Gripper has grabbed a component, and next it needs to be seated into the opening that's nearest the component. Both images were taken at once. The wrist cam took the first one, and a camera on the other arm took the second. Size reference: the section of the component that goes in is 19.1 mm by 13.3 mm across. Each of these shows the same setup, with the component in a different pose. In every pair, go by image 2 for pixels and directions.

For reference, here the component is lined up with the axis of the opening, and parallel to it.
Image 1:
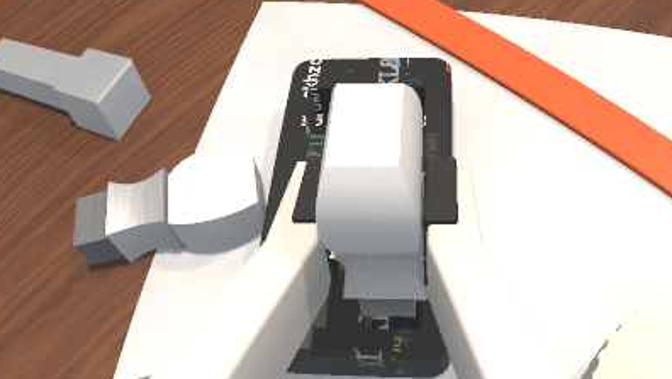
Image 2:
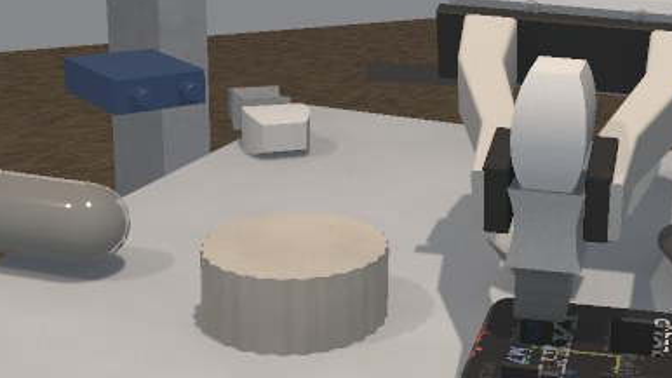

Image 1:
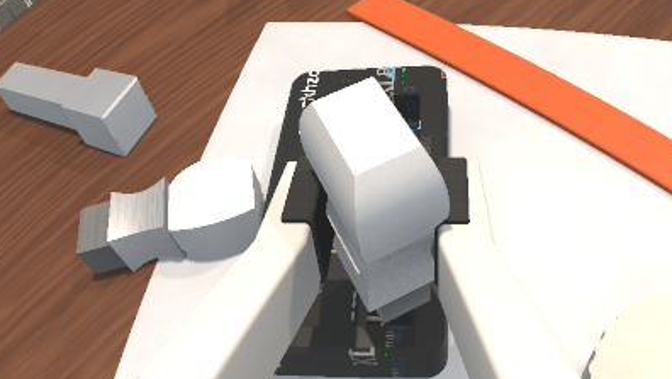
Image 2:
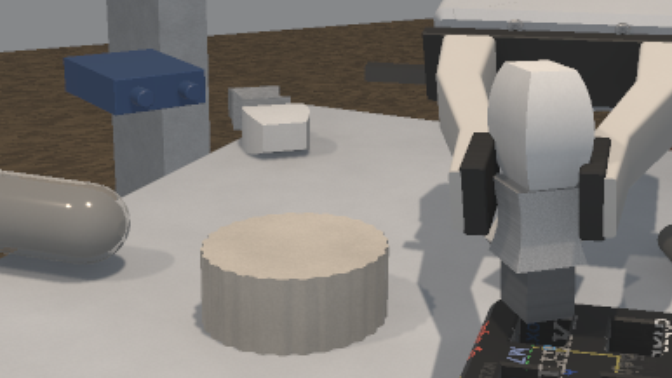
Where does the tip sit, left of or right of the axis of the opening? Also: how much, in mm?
left, 1.8 mm
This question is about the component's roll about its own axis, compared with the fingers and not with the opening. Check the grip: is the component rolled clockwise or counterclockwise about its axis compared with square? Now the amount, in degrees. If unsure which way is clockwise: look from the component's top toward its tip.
counterclockwise, 30 degrees
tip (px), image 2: (536,308)
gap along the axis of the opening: 4.8 mm

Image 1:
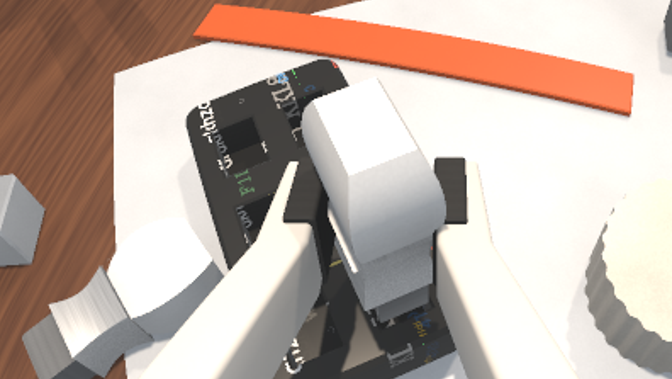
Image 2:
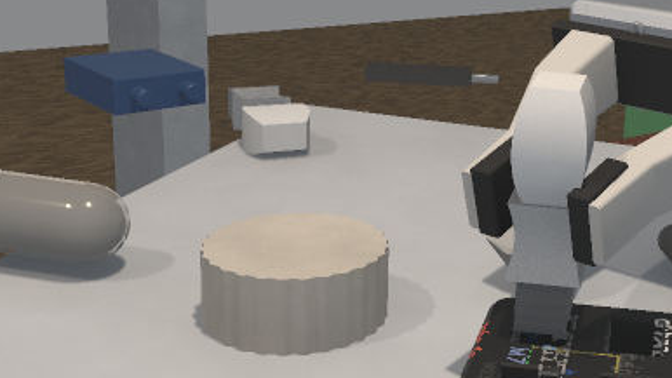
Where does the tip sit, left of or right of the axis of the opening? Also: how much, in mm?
right, 0.3 mm
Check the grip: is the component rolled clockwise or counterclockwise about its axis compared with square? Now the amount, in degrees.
counterclockwise, 26 degrees
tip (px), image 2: (543,318)
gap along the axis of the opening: 2.2 mm

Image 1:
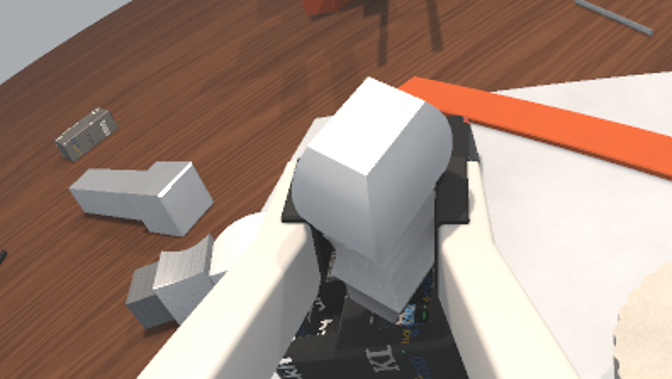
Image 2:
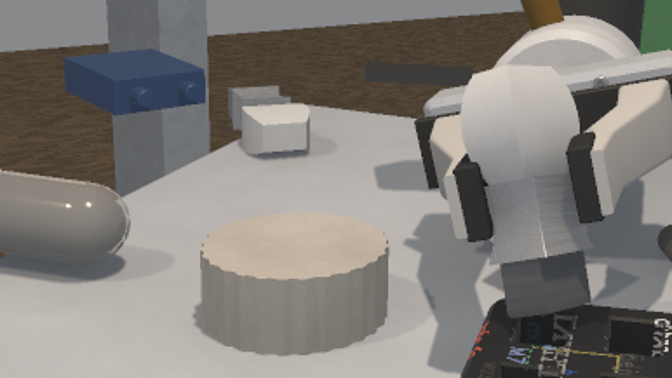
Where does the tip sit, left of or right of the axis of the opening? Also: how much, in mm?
right, 1.9 mm
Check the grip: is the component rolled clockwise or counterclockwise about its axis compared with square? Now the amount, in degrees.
clockwise, 30 degrees
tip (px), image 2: (550,310)
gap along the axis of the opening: 4.8 mm
